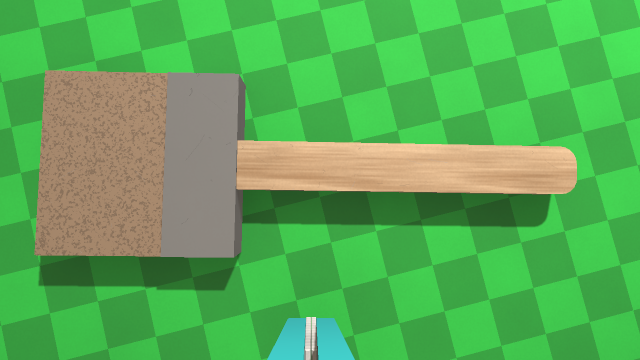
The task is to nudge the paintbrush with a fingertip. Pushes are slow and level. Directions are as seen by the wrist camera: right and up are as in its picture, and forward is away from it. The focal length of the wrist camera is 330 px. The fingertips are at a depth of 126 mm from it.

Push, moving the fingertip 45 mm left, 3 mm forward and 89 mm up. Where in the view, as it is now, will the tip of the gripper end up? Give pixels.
[196, 100]

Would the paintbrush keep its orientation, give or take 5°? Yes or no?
Yes

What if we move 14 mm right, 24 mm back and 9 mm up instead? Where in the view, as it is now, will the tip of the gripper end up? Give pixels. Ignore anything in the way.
[354, 338]
